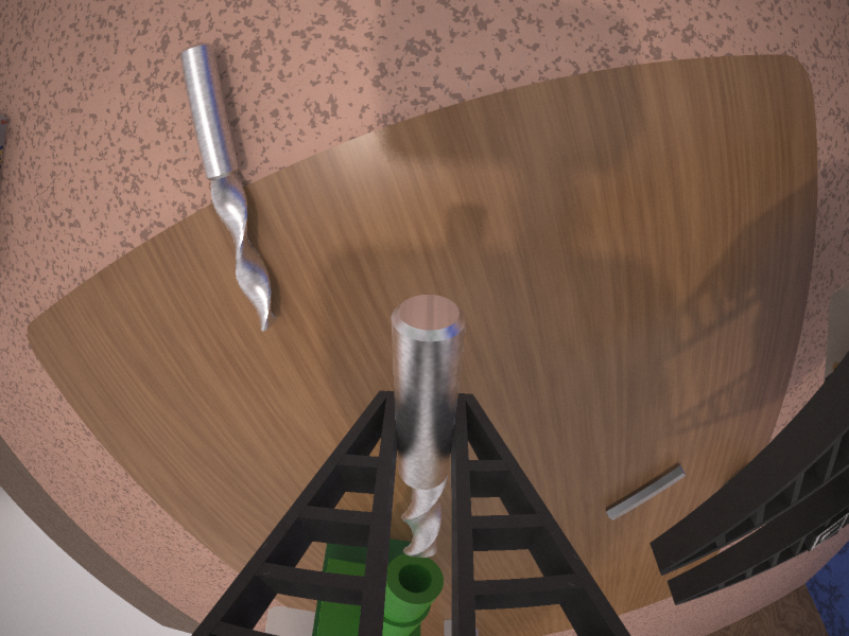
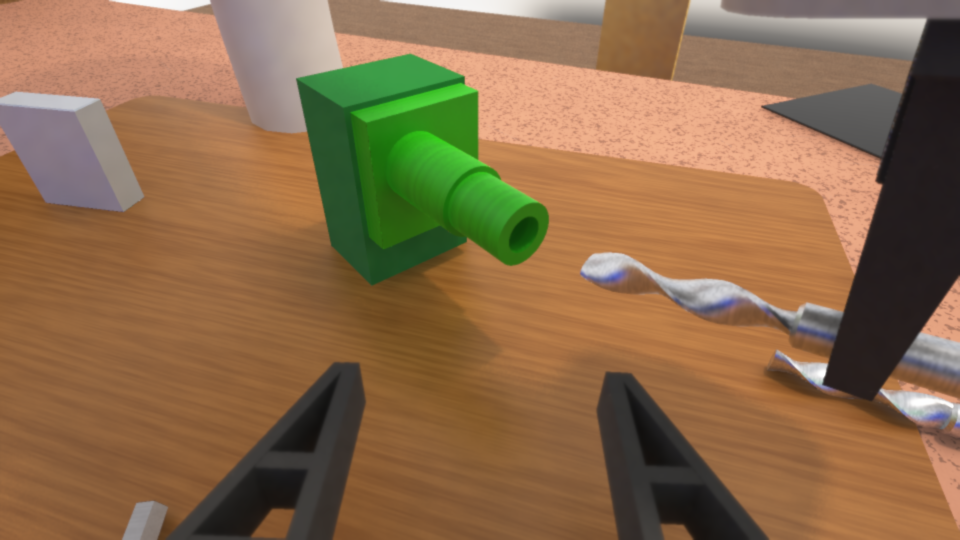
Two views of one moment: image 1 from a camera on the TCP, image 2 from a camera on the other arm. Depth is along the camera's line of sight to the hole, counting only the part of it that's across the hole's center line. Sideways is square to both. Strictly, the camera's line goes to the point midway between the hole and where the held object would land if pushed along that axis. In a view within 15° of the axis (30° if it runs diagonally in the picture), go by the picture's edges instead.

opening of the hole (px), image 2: (523, 234)
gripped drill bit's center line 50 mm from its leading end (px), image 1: (423, 472)
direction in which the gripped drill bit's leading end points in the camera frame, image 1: [-0.02, 0.80, 0.60]
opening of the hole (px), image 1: (415, 577)
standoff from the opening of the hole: 22.4 mm
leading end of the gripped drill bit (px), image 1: (420, 550)
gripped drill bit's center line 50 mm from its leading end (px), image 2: (789, 321)
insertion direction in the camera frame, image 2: [-0.63, -0.48, 0.60]
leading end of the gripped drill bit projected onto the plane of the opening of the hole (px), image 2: (533, 229)

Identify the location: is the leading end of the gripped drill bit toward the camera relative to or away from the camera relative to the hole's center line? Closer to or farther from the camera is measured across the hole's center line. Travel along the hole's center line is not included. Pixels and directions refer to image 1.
toward

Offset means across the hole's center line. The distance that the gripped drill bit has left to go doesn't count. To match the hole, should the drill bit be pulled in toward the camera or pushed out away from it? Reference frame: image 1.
Pushed out
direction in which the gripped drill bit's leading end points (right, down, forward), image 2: [-0.79, -0.27, 0.55]
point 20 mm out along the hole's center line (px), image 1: (430, 554)

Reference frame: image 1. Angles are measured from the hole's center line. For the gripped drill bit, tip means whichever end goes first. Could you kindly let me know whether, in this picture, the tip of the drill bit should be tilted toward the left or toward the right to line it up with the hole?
The tip should be tilted toward the left.

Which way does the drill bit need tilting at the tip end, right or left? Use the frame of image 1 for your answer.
Left
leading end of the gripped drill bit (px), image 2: (589, 264)

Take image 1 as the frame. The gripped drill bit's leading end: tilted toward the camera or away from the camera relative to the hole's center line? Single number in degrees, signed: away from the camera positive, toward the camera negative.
13

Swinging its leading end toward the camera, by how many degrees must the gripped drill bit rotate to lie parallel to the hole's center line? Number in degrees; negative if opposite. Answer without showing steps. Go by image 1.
13
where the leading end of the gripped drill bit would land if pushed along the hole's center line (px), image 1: (404, 577)

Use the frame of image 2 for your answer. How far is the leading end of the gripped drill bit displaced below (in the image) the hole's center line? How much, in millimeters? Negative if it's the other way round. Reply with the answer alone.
-2.8

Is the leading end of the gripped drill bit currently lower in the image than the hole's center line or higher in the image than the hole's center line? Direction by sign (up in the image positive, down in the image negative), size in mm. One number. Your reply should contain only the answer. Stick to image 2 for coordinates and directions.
2.8
